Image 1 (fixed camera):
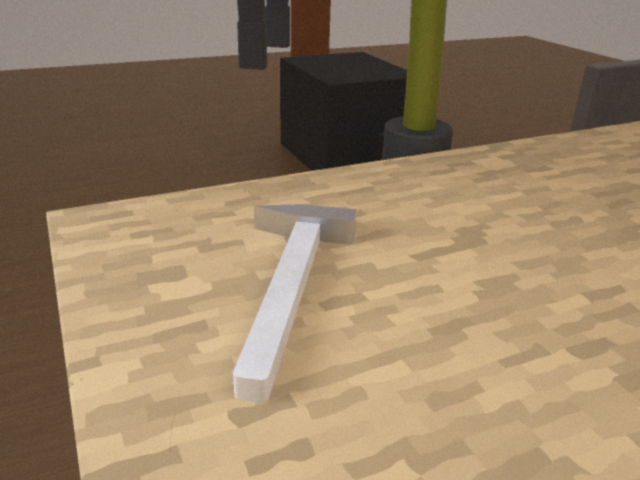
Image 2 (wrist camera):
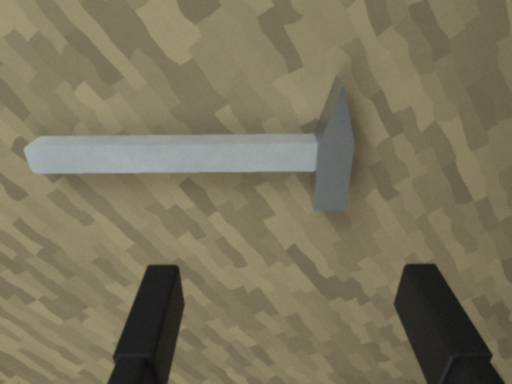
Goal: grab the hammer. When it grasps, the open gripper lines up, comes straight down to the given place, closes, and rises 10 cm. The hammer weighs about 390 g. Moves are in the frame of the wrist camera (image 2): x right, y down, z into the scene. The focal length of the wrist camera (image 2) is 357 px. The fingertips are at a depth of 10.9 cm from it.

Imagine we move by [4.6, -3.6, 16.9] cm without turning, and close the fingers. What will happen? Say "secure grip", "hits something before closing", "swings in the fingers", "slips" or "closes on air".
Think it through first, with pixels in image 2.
Open fingertips: [286, 183] and [370, 182]
Their height above the table: 0.6 cm
Way in: clear.
The fingers overlap it by 1.9 cm from their tips.
Width at the pads: 2.4 cm
Once gripped, the pads press on it head-on.
Weight: about 390 g
Center of mass: [311, 157], 2.8 cm horizontally from the middle of where it's gripped
The pads can hold that.
Answer: secure grip

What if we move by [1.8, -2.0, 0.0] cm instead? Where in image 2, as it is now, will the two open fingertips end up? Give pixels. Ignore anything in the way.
[240, 221] and [455, 220]

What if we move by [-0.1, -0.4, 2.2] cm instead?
[192, 258] and [371, 257]

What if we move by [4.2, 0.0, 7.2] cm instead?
[294, 248] and [424, 248]

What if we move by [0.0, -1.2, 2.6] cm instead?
[196, 235] and [370, 234]
